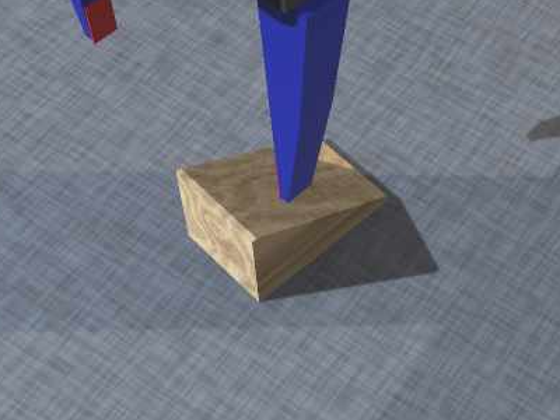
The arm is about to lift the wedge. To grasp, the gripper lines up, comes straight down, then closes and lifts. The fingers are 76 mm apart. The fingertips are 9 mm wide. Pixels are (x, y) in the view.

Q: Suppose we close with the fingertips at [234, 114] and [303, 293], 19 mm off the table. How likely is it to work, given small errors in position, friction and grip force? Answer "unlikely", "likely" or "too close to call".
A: too close to call
